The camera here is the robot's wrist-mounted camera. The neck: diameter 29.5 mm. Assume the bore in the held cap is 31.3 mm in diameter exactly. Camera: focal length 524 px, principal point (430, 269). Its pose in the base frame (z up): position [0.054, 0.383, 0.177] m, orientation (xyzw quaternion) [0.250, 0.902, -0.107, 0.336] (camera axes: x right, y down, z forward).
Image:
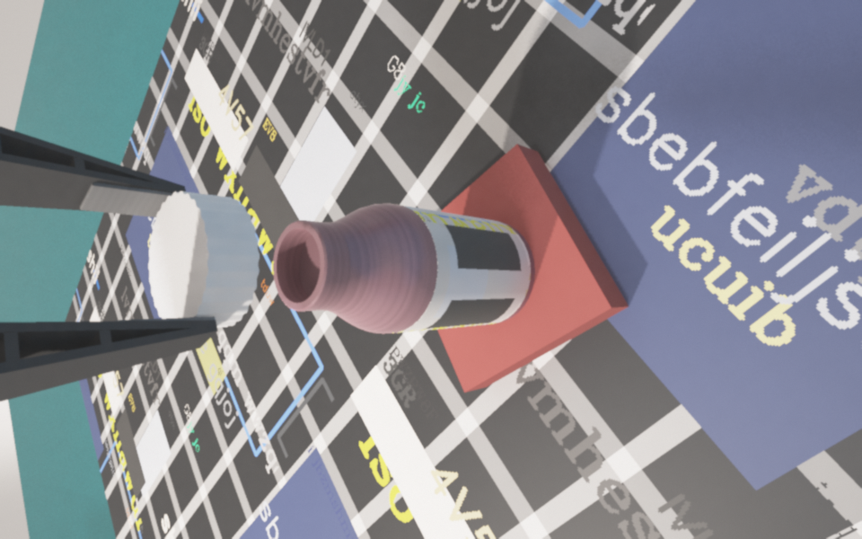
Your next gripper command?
It's lined up and straight, so slide it straight on.
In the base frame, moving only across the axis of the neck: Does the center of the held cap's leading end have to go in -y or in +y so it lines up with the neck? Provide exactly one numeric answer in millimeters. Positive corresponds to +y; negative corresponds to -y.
0.0
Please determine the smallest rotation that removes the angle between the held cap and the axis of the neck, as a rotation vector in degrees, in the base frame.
[1, 0, 0]
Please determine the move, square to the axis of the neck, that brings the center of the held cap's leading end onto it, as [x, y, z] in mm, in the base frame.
[0.5, 0.0, 0.0]
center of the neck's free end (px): (297, 265)
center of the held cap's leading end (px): (224, 261)
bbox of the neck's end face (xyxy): [273, 221, 324, 309]
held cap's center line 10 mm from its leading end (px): (189, 261)
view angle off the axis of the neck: 56°
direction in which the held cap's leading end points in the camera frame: [0.66, 0.01, 0.75]
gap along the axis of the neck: 24.7 mm
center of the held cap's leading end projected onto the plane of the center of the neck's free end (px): (298, 264)
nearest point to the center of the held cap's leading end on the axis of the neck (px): (224, 262)
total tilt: 1°
